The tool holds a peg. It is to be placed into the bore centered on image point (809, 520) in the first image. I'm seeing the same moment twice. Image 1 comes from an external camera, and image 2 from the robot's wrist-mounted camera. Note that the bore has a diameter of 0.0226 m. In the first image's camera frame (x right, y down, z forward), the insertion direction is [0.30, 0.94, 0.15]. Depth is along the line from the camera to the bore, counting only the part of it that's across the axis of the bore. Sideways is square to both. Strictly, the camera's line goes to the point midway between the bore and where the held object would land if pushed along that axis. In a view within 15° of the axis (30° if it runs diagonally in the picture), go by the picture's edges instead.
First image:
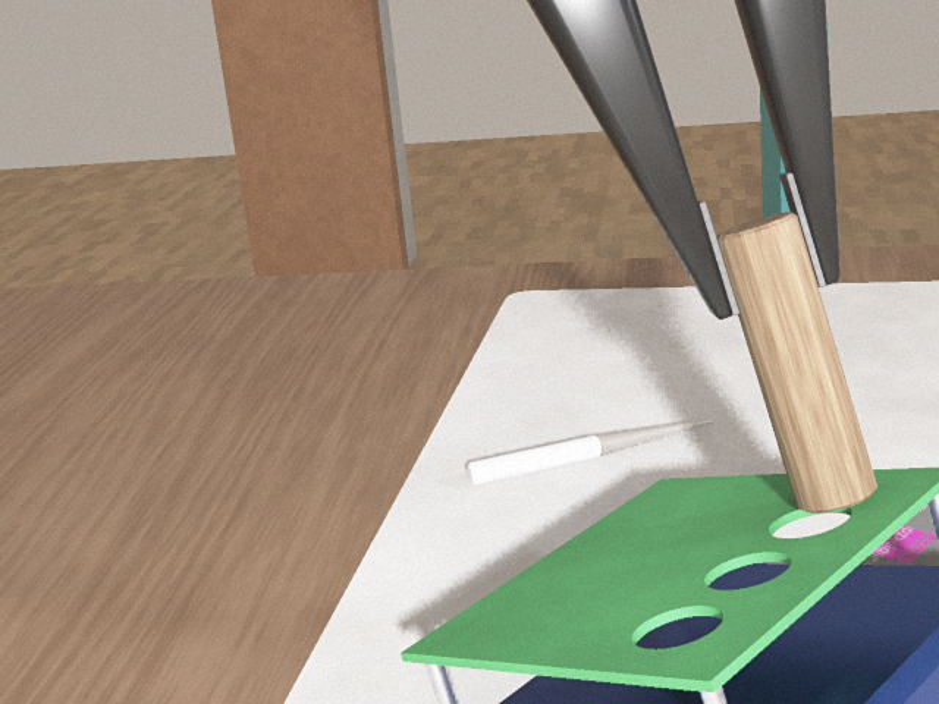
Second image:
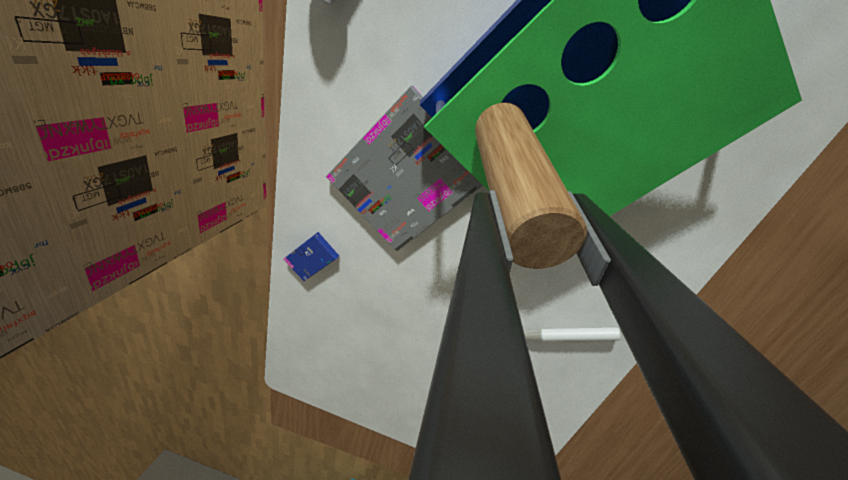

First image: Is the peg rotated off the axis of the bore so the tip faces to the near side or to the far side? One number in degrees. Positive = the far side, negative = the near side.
-1
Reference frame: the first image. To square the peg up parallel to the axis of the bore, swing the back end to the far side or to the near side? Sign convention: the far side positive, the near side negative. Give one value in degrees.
-1
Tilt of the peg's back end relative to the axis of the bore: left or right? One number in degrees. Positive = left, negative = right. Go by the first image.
+1
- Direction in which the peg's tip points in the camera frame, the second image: [0.01, -0.65, 0.76]
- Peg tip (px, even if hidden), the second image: [499, 127]
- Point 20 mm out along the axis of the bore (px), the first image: [789, 451]
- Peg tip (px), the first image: [837, 498]
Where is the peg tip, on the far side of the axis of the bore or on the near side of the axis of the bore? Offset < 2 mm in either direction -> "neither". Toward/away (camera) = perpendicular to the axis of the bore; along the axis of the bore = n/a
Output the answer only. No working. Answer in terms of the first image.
Far side
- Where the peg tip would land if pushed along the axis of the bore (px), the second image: [499, 126]
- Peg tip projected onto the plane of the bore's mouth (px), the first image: [838, 503]
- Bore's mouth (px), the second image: [524, 111]
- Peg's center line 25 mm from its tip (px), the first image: [811, 413]
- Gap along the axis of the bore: 1 mm
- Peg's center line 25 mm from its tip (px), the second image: [509, 152]
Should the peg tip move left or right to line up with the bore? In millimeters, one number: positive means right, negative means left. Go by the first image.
-9
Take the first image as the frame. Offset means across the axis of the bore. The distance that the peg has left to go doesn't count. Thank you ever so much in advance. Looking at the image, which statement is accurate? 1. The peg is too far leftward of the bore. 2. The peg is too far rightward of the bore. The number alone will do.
2
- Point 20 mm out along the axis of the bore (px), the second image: [534, 128]
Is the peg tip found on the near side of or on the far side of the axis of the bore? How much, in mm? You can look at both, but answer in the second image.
0 mm
